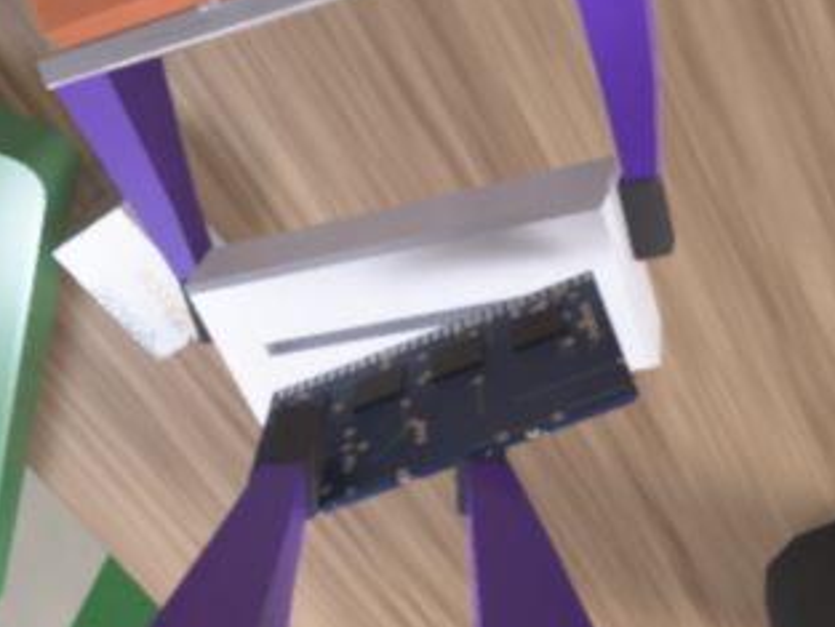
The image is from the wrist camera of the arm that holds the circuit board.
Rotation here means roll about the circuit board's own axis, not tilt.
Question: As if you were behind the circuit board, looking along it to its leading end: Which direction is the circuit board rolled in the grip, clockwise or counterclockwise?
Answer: Counterclockwise

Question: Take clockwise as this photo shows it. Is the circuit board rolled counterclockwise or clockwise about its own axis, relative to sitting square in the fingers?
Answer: Counterclockwise

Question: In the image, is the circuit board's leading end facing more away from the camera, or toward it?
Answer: Away

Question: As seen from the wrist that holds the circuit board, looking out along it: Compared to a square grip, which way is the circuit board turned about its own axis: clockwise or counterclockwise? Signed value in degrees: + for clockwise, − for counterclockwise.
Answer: -22

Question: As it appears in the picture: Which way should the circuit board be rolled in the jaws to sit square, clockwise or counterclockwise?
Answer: Clockwise
